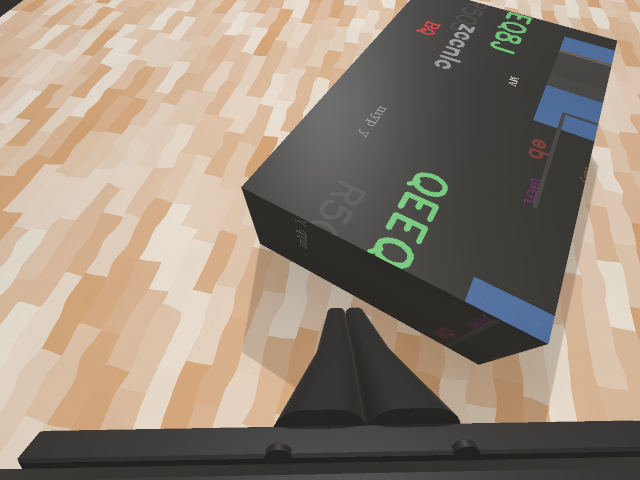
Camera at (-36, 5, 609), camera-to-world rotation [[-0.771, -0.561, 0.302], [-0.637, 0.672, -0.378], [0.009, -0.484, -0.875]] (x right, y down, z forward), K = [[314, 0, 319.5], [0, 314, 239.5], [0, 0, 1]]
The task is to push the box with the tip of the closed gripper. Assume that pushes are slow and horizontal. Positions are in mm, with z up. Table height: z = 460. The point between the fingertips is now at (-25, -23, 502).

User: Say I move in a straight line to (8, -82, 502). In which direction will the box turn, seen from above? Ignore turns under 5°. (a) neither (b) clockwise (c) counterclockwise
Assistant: b

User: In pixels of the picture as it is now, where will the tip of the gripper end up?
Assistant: (365, 169)

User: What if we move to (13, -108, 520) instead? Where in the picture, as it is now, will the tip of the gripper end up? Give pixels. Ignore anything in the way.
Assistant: (396, 100)

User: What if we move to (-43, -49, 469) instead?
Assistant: (405, 319)

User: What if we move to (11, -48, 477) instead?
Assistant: (312, 244)

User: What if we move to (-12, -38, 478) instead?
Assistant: (338, 287)

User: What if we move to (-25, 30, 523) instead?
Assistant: (204, 476)

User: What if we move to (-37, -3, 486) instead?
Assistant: (333, 395)
